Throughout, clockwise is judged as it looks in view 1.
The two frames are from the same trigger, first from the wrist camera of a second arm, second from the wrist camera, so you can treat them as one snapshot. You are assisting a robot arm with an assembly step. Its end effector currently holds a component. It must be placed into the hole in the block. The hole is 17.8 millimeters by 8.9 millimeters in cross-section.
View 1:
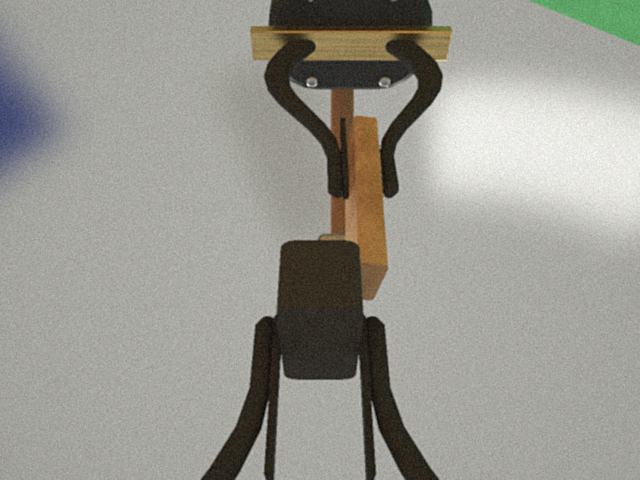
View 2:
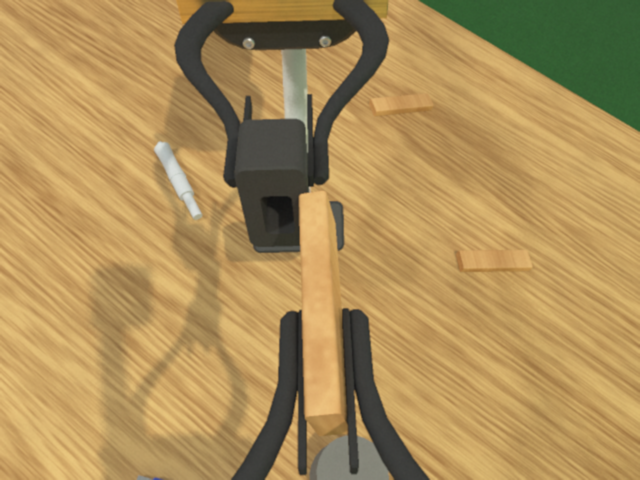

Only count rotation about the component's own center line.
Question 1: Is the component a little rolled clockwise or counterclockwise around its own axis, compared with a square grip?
Clockwise

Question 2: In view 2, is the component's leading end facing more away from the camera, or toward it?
Away
